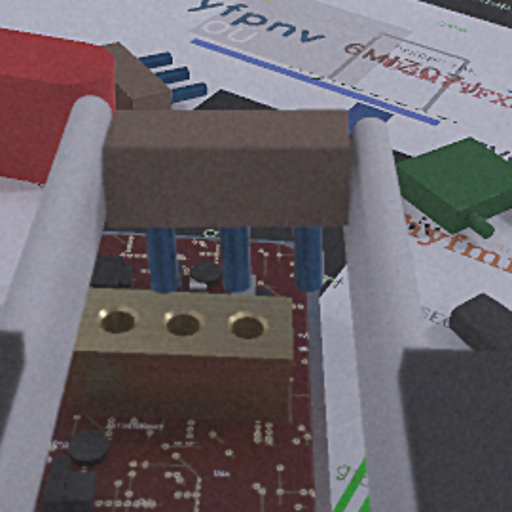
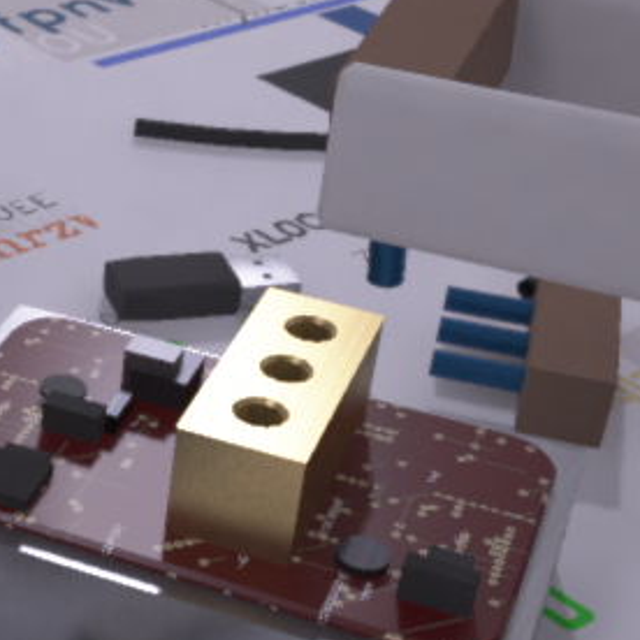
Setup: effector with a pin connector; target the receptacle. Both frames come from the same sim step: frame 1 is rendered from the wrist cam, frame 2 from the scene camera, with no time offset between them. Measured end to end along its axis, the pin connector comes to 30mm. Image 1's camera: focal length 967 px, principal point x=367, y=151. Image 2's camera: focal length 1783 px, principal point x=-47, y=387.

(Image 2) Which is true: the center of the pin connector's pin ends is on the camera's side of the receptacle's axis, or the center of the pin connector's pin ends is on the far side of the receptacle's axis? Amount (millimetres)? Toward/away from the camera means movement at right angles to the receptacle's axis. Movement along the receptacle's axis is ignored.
7.1 mm to the far side
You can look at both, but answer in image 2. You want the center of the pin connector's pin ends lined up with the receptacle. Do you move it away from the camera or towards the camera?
towards
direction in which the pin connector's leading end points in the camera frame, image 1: [-0.02, 0.88, 0.48]
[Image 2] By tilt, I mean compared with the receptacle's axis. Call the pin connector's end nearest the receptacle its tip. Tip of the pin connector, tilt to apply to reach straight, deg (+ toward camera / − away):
6°
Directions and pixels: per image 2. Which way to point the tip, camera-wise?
Toward the camera.
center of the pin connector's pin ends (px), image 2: x=412, y=230
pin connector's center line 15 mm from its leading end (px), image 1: x=233, y=209
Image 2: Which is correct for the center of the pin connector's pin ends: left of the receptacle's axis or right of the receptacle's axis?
right
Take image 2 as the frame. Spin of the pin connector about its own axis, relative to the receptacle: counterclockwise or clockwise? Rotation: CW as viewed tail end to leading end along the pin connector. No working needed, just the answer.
clockwise
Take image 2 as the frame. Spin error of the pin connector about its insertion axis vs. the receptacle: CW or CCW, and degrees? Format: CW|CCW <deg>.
CW 2
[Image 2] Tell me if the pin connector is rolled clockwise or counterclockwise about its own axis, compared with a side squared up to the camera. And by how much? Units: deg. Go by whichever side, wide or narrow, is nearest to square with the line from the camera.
13 degrees clockwise
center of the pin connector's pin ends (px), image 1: x=237, y=284
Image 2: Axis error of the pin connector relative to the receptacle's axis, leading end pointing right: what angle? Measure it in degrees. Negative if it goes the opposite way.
5
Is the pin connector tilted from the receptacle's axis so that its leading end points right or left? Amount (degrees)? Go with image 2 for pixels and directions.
5 degrees right
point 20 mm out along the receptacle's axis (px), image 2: x=307, y=237
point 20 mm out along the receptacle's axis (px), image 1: x=187, y=237
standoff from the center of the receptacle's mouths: 19.7 mm
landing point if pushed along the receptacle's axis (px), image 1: x=230, y=369
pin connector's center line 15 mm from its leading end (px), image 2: x=421, y=129
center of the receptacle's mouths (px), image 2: x=286, y=368
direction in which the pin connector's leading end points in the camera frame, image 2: [0.07, 0.80, 0.60]
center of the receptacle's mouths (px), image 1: x=183, y=322
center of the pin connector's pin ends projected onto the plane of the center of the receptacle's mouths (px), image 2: x=387, y=358
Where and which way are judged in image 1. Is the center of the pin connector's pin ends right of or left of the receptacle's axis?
right
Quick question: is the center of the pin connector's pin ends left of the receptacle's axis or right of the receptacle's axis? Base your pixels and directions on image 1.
right
